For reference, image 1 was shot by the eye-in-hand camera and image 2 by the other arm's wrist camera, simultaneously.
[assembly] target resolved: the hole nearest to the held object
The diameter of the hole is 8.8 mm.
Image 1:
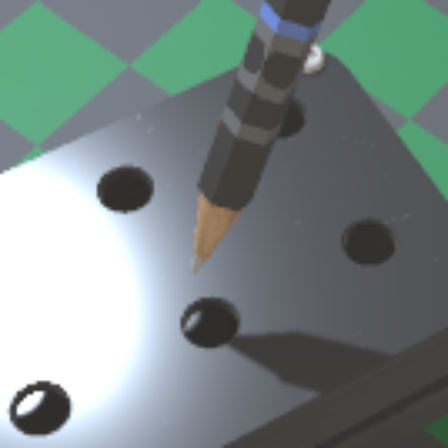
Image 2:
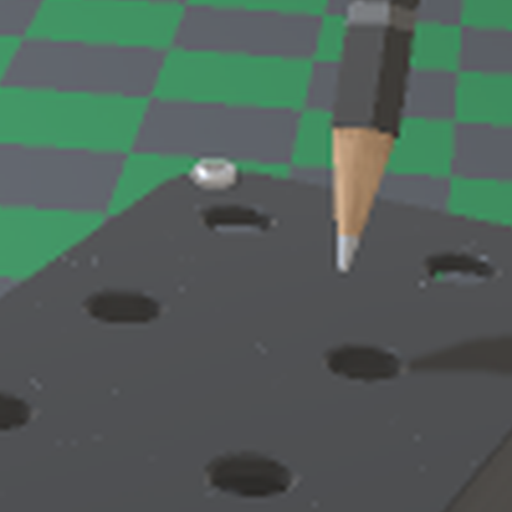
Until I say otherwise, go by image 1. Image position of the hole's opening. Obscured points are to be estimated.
[210, 322]
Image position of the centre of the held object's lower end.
[194, 273]
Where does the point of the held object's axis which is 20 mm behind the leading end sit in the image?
[233, 169]
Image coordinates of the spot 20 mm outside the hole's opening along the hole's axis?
[197, 255]
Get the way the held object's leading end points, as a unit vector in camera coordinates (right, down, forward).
[-0.38, 0.67, 0.64]
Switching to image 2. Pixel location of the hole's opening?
[365, 361]
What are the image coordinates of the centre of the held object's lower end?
[343, 271]
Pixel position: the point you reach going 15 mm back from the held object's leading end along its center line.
[363, 139]
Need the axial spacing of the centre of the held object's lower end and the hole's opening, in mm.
10.0 mm
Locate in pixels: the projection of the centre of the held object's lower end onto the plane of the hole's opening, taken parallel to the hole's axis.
[337, 354]
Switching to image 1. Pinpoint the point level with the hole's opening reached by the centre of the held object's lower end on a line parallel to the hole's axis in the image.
[201, 305]
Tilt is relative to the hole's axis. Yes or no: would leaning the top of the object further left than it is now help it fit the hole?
yes
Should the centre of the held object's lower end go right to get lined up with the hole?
yes
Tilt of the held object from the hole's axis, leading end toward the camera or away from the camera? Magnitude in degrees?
toward, 16 deg
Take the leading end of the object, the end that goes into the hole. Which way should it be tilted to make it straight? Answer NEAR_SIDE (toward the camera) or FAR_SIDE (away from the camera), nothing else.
FAR_SIDE
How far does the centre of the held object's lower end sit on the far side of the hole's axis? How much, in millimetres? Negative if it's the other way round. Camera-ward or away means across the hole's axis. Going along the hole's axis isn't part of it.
+3.4
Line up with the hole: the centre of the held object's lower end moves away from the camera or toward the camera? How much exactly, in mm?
toward, 3.4 mm
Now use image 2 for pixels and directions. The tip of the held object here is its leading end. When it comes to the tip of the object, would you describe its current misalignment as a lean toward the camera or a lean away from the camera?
Toward
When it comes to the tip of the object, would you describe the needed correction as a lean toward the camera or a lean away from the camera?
Away
